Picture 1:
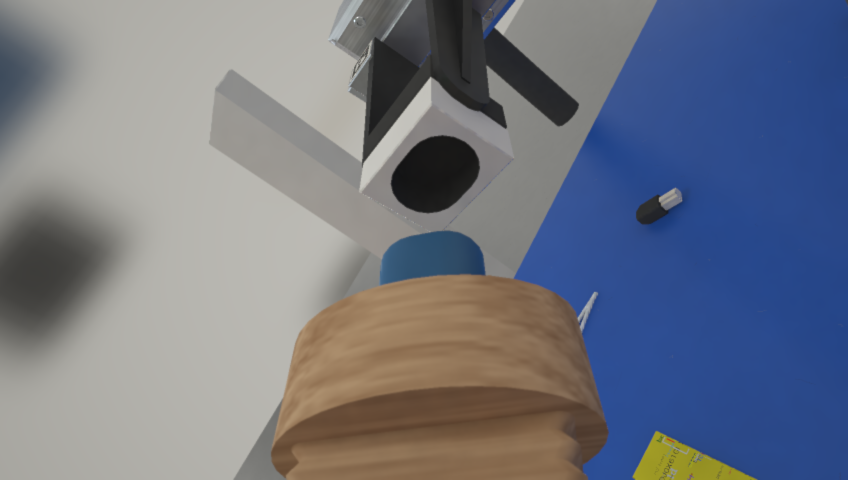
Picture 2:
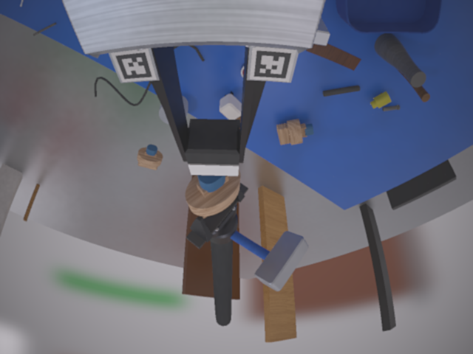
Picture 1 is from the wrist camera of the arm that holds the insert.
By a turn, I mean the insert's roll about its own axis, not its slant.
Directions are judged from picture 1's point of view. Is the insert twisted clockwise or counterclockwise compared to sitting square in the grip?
counterclockwise
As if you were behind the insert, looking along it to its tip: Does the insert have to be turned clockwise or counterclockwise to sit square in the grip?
clockwise
